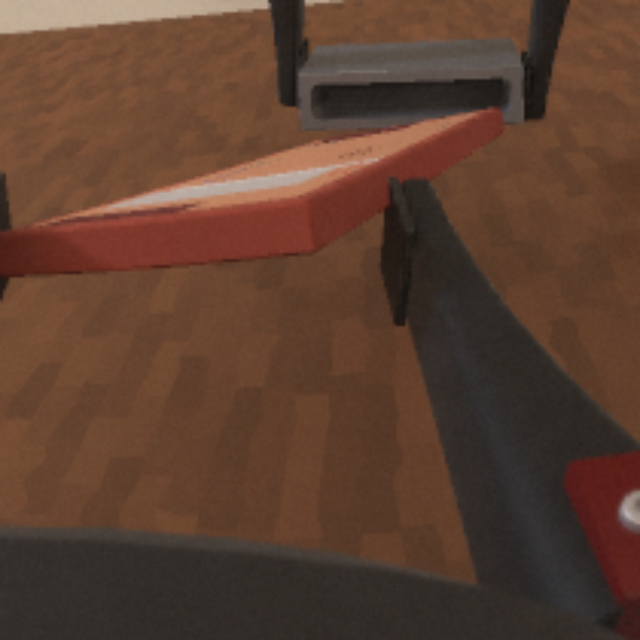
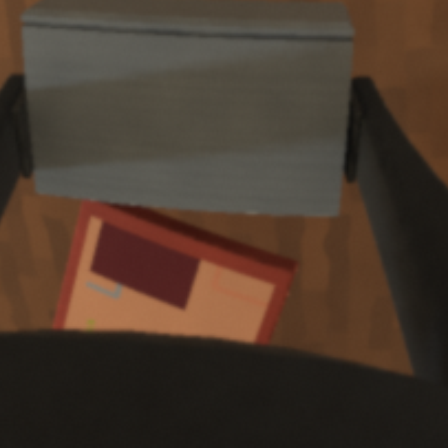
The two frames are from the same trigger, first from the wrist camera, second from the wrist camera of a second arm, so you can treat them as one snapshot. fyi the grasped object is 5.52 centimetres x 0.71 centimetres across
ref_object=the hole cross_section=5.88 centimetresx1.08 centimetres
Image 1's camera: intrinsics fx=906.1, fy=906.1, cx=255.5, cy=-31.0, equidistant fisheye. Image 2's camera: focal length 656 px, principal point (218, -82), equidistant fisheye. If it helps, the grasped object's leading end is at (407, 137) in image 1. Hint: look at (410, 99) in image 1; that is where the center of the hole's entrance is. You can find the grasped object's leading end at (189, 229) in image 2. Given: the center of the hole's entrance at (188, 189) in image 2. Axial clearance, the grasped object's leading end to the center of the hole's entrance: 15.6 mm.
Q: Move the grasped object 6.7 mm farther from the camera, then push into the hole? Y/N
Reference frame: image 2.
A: No. That move goes the wrong way. Tilt the grasped object's tail end 15 degrees right and 9 degrees farther from the camera, pivoting on its tip. Turn it 11 degrees clockwise, as seen from its tail end. Shift the grasped object 6.7 mm closer to the camera. Then guide it straight in.
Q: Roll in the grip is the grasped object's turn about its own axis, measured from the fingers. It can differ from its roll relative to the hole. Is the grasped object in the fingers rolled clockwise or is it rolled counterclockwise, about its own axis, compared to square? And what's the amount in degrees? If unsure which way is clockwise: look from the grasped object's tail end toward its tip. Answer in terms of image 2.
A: counterclockwise, 12 degrees
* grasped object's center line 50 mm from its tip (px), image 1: (344, 163)
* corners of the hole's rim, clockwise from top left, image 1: (309, 84), (511, 77), (512, 113), (312, 119)
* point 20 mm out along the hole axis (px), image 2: (188, 259)
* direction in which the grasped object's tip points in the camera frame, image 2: [0.26, -0.96, 0.03]
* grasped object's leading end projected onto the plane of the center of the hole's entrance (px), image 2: (189, 175)
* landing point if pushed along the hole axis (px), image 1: (409, 121)
